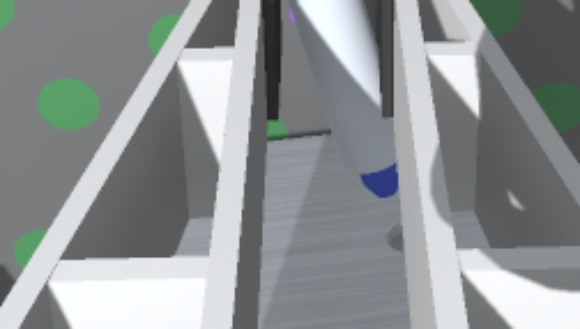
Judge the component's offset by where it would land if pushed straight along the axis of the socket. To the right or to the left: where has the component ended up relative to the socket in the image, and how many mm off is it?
To the left, 2.1 mm
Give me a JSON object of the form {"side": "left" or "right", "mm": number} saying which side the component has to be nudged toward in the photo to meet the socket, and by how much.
{"side": "right", "mm": 2.1}
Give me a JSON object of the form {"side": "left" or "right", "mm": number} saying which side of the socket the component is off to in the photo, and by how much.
{"side": "left", "mm": 2.1}
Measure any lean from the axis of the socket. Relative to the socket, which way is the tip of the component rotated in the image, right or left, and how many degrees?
Right, 8 degrees
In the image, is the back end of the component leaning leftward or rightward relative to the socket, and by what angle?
Leftward, 8°
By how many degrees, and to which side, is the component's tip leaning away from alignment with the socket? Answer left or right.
8 degrees, right
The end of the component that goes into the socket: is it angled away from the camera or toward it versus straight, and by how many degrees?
Toward the camera, 2°
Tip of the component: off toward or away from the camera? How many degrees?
Toward, 2°
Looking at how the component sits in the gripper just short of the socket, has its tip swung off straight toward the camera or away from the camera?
Its tip has swung 2° toward the camera.
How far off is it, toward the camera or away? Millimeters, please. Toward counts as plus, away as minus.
+2.1 mm
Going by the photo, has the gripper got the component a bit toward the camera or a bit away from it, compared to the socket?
A bit toward the camera, 2.1 mm.
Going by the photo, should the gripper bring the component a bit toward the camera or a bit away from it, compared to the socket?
A bit away from the camera, 2.1 mm.
